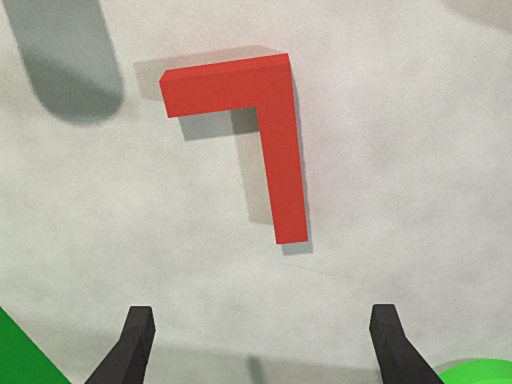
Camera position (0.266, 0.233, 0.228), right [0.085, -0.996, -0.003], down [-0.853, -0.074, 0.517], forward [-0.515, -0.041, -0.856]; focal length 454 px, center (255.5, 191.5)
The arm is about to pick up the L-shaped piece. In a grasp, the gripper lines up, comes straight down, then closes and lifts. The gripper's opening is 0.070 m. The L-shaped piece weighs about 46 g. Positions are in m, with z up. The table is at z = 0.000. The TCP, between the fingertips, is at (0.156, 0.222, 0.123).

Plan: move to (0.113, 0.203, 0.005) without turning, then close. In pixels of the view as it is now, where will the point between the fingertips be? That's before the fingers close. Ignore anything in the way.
(284, 222)

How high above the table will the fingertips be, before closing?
0.005 m

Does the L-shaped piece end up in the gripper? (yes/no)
yes

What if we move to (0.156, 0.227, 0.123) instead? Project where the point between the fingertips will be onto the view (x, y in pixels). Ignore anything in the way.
(247, 316)

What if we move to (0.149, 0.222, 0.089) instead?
(259, 266)

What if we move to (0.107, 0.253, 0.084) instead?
(183, 325)

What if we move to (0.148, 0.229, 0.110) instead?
(239, 305)
